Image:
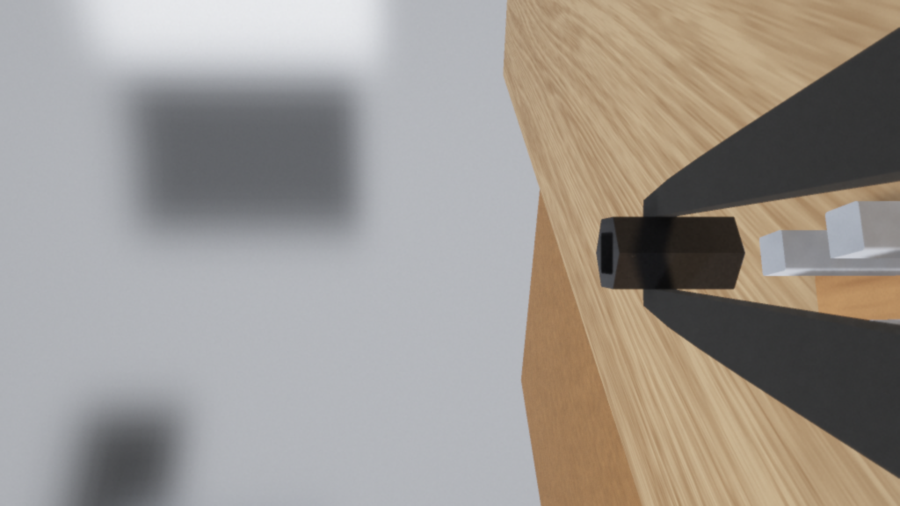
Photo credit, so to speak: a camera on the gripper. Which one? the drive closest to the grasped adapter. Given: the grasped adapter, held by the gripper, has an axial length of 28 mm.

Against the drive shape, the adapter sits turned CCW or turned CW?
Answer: CW
